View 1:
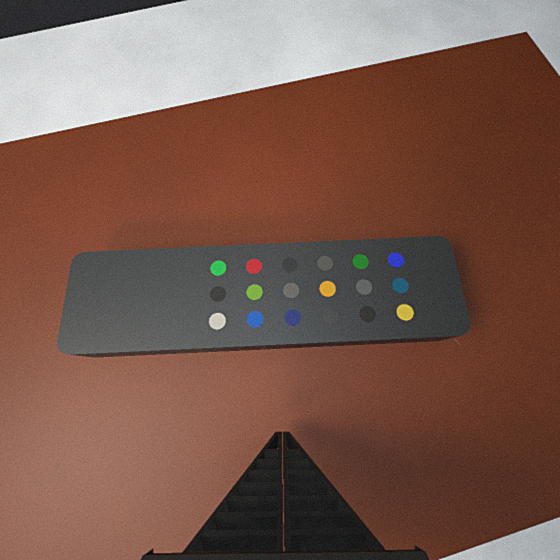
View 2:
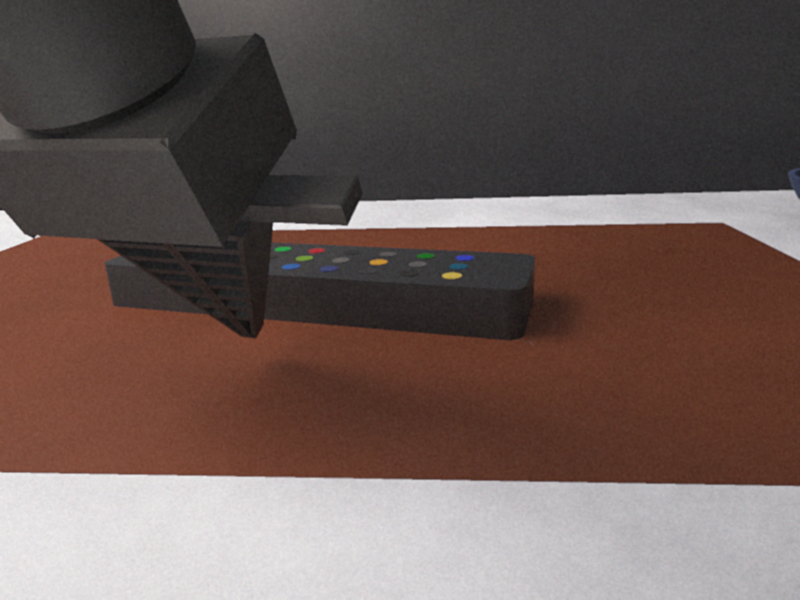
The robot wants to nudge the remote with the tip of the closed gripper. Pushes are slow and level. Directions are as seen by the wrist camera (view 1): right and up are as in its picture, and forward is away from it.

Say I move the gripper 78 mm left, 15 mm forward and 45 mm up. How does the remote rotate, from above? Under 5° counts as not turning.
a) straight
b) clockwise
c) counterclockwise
b

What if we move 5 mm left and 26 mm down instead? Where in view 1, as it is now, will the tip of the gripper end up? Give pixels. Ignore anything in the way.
[268, 503]

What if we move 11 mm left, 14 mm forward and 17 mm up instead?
[256, 384]
